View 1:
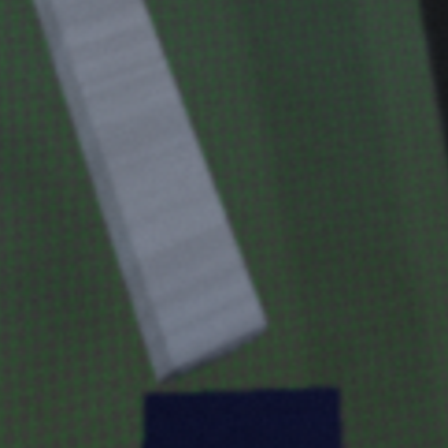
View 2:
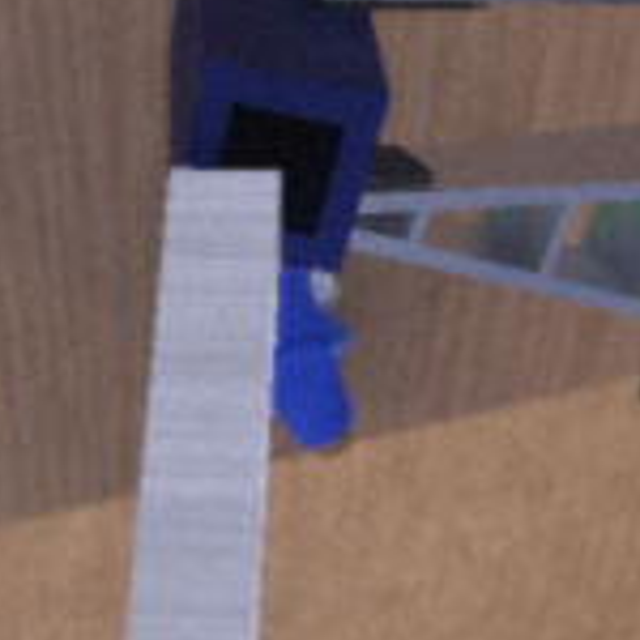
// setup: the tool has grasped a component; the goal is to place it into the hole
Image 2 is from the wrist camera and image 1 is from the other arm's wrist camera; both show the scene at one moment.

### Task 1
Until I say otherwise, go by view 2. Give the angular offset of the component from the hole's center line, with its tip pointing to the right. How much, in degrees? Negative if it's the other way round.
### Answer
7
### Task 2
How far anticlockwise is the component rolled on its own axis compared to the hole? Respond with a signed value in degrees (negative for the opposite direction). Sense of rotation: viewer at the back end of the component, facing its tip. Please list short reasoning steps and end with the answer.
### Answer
Across its tip, its midline runs from (180, 205) to (273, 206)
Matched to the hole, that would run from (181, 196) to (272, 214)
So it's rolled about 14° anticlockwise
Answer: 14
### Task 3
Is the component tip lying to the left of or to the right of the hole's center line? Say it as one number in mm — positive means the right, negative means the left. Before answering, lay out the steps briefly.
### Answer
Tip at (227, 205), hole at (275, 172)
Gap along the axis ≈ 2.5 mm
Pushed straight in, it lands at (226, 193)
Its miss has a component of 50.5 px to the left
Scale that way ≈ 11.46 px/mm
Offset = 50.5 / 11.46 = 4.4 mm
Answer: -4.4
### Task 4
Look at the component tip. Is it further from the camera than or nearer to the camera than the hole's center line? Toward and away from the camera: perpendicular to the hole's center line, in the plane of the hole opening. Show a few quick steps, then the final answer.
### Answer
View 2: tip at (227, 205), hole at (275, 172)
View 1: tip at (213, 359), hole at (241, 389)
Let g be the gap along the axis, d the offset away from view 2's camera, and s the offset to the right in view 2
s ≈ -4.4 mm
In view 2 it looks 2.0 mm out along the axis: 0.41 g + 0.91 d + 0.03 s = 2.0
In view 1 it looks 2.5 mm out along the axis: 1.0 g = 2.5
Solving: g = 2.5 mm, d = 1.2 mm
Answer: further
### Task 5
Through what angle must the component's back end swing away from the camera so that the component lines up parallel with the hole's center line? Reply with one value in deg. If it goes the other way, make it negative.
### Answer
-21
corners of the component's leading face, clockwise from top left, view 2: (177, 169), (273, 169), (274, 240), (183, 239)
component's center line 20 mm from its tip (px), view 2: (212, 396)
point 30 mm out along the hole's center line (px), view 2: (294, 351)
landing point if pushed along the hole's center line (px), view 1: (213, 391)
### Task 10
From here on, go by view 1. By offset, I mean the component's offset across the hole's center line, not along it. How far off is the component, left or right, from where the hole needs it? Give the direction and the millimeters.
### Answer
2.5 mm left
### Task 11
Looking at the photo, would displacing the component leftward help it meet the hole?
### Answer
No
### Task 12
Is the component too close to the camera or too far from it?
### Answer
Too far
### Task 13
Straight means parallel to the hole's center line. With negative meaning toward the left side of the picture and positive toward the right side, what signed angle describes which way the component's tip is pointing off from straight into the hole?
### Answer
+22°
